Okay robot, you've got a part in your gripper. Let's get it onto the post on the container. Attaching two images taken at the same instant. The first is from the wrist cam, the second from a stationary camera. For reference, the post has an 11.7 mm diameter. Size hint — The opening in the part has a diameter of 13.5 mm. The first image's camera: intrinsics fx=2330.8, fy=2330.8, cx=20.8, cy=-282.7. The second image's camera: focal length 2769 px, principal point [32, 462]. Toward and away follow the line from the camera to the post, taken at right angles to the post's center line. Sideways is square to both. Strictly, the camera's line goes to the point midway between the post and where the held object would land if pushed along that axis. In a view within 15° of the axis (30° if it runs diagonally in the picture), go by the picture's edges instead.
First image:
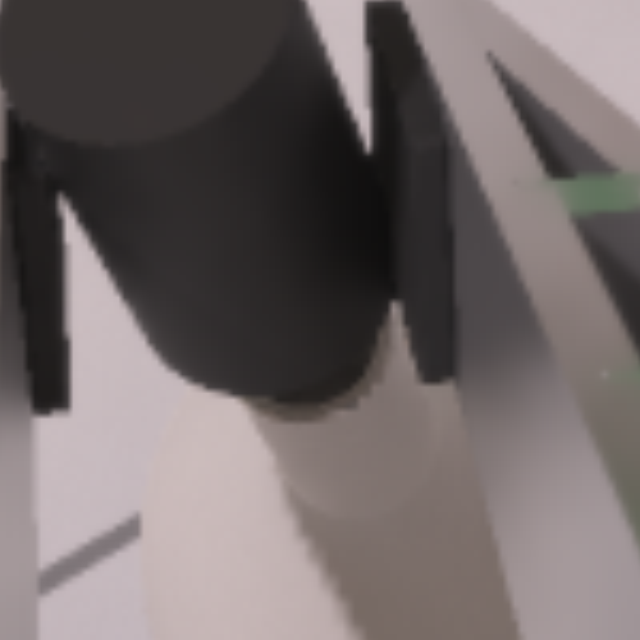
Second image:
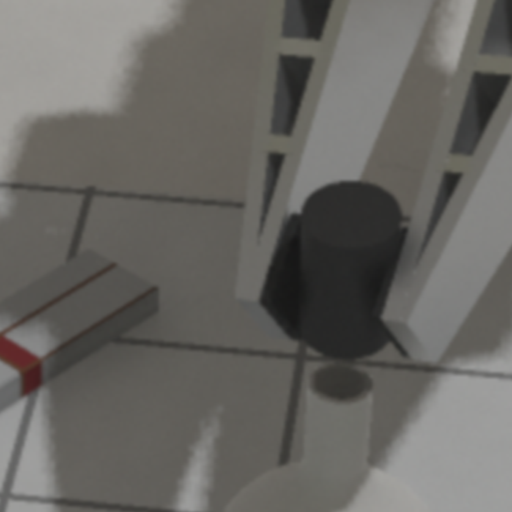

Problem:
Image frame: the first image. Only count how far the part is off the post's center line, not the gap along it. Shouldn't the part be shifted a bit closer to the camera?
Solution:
No
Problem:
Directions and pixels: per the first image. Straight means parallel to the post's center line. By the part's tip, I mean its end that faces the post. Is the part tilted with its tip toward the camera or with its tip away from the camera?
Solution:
It's tilted 7° with its tip toward the camera.
